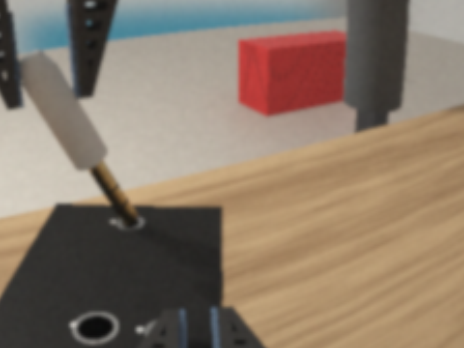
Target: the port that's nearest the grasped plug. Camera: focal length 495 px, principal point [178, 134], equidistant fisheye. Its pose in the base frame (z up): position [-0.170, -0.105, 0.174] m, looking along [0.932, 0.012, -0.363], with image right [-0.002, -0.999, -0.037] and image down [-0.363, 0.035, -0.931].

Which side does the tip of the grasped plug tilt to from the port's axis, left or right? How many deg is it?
Right, 22.9 deg
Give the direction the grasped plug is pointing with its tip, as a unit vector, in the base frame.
[0.15, -0.37, -0.92]
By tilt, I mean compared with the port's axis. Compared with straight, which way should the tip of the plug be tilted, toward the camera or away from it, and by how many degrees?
Toward the camera, 6.4°
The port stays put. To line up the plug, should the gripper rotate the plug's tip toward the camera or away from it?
Rotate the tip 6.4° toward the camera.
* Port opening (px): [130, 222]
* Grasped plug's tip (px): [131, 220]
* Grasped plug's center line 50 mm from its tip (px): [61, 110]
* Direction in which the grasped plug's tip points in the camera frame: [0.41, 0.78, 0.47]
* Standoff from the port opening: 1.8 mm
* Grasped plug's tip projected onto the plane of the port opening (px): [132, 224]
